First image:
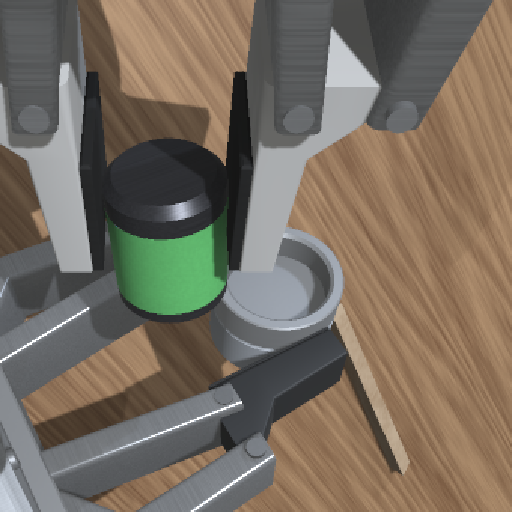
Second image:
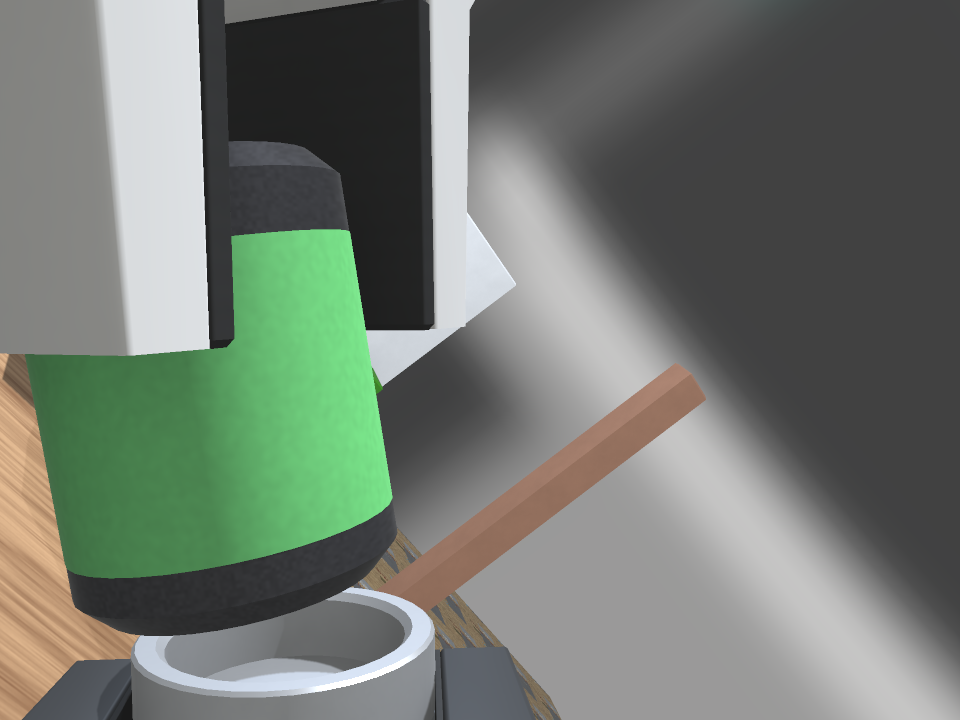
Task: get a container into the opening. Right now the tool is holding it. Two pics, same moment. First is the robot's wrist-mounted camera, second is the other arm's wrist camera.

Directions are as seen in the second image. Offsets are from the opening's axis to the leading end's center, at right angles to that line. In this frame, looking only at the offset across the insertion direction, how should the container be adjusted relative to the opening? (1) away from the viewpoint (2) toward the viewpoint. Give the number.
1
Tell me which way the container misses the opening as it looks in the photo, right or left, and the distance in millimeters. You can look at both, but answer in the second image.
Left, 4 millimeters
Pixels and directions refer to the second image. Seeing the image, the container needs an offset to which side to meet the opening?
The right
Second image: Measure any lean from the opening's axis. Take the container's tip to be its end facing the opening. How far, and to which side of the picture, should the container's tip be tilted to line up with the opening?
8.0° to the left
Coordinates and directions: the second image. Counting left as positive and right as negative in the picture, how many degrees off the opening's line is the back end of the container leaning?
8.0°
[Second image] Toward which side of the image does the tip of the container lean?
Right
